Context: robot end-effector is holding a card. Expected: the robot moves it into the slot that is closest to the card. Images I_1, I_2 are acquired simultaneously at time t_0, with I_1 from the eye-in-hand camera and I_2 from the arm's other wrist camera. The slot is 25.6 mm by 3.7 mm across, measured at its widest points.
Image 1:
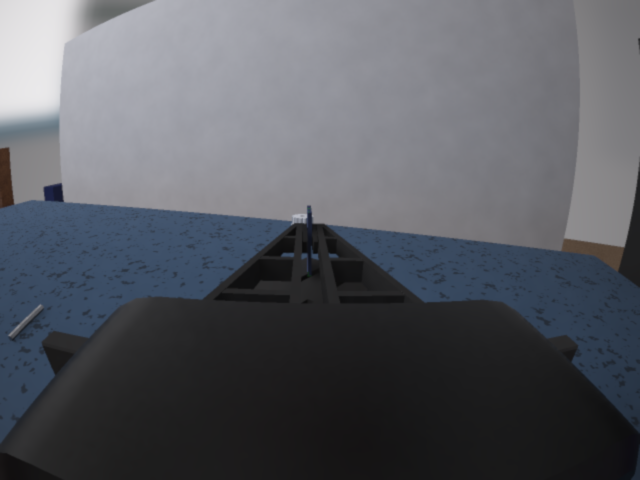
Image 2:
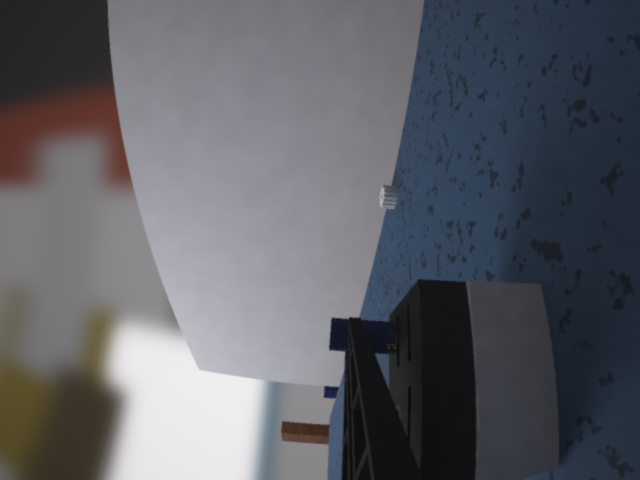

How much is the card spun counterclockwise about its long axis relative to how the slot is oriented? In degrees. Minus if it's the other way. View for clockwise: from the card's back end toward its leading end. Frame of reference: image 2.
+38

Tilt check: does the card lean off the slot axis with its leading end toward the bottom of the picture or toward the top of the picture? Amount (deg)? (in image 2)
1° down

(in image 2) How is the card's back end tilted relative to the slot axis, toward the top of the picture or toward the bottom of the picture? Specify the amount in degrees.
1° up

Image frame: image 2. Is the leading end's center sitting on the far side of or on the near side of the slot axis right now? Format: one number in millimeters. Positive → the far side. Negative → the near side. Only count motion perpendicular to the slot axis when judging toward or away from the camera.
+4.7

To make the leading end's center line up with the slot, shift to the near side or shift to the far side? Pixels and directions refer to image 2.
near side

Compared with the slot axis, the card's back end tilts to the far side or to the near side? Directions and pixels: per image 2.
far side
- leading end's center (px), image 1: (309, 268)
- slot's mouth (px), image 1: (312, 273)
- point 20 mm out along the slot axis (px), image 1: (313, 236)
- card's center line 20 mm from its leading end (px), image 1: (309, 231)
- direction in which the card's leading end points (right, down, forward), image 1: [-0.01, 0.97, 0.25]
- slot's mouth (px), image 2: (398, 341)
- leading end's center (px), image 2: (394, 337)
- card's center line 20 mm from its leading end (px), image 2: (354, 334)
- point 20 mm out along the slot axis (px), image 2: (357, 339)
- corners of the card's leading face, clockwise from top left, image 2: (391, 321), (397, 351), (396, 354), (391, 324)
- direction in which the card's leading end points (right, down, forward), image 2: [1.00, 0.08, -0.05]
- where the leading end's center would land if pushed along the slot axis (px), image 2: (395, 337)
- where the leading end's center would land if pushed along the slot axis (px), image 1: (309, 270)

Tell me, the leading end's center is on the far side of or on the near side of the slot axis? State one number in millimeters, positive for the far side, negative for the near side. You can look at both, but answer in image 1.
+4.8

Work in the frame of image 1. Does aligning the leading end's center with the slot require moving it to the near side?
yes
